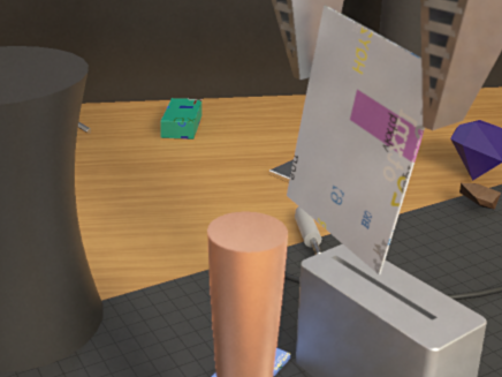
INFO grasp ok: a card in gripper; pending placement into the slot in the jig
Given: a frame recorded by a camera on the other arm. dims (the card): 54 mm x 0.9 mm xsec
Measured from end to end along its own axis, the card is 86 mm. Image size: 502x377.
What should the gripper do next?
Swing the card's rear end 7.9 degrees to the left and 8.1 degrees further from the camera, pivoting on its bottom. Move the card 22 mm to the right and 16 mm further from the camera. Then guide it straight in.
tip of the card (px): [330, 232]
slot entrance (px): [380, 285]
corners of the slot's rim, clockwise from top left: [331, 257], [336, 255], [437, 317], [432, 320]
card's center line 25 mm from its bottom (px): [342, 181]
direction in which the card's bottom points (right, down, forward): [-0.07, 0.84, 0.54]
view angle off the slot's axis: 56.9 degrees
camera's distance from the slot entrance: 33.6 cm
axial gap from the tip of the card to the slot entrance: 32 mm
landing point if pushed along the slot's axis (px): [325, 300]
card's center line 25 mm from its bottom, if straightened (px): [334, 176]
